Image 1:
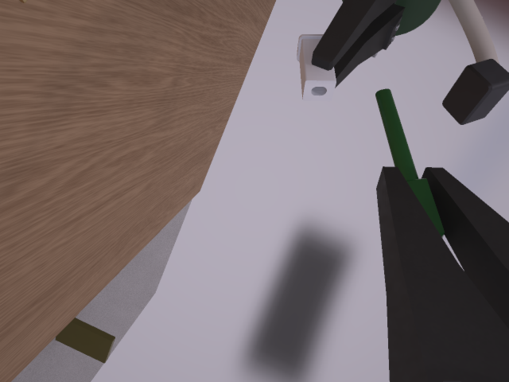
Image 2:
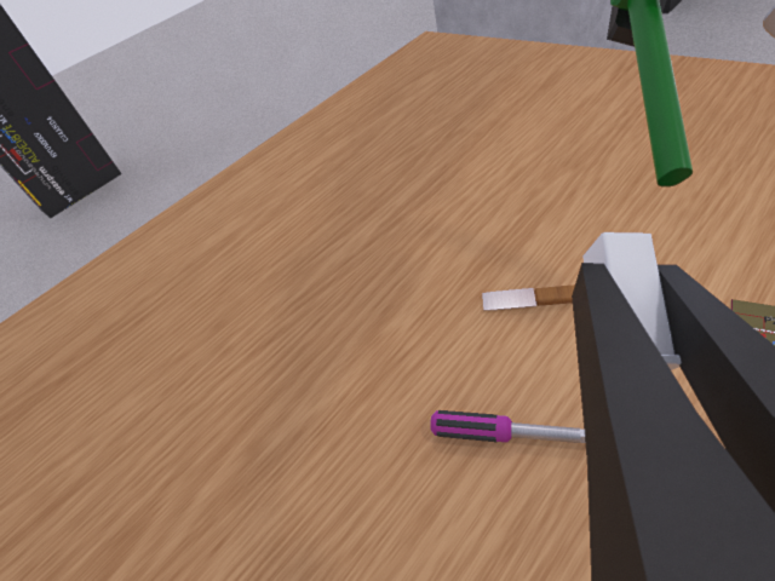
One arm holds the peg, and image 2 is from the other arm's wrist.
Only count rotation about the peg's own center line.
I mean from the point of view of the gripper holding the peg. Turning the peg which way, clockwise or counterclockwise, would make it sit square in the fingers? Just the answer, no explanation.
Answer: Clockwise

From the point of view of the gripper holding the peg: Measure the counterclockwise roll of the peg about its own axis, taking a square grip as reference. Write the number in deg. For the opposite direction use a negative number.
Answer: 17
